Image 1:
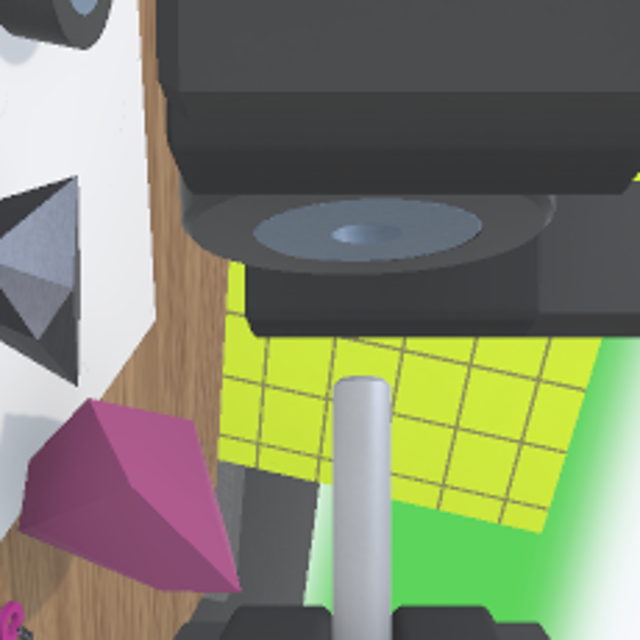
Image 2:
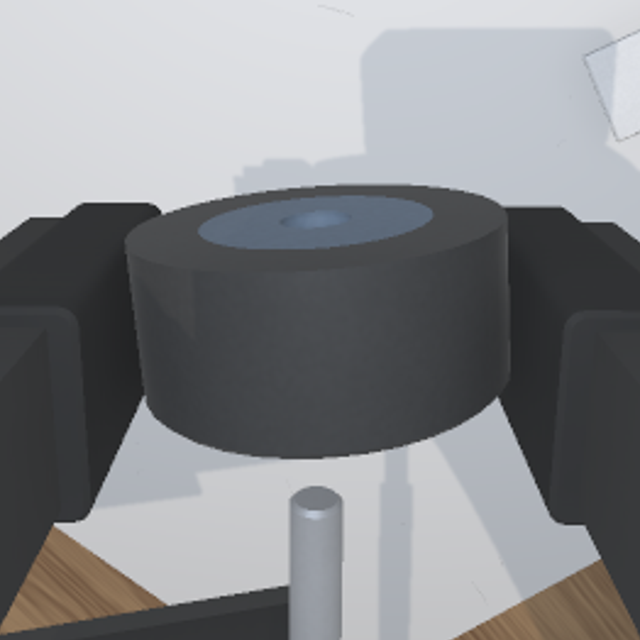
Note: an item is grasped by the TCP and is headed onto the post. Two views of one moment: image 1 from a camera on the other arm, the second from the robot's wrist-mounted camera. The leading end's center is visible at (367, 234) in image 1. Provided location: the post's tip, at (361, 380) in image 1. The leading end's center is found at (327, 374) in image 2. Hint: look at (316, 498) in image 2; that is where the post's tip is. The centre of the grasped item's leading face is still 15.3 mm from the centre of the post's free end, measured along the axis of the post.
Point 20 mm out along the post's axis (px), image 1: (361, 182)
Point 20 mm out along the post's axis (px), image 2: (317, 330)
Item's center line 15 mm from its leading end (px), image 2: (317, 237)
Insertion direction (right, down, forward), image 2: [-0.01, 0.97, 0.26]
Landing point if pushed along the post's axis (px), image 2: (326, 501)
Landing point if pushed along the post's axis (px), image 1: (367, 382)

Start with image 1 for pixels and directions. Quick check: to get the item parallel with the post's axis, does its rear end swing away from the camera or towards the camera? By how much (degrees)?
Away, 5 deg

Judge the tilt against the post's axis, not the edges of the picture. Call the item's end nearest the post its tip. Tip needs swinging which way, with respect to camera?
Toward the camera.

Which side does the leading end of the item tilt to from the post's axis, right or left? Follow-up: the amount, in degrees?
Right, 2 deg

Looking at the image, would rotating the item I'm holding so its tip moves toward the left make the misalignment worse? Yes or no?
No

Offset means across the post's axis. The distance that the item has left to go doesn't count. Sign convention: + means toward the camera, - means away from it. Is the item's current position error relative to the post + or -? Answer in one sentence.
The error is -.

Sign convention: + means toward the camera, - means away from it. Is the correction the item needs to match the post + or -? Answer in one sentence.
The correction is +.
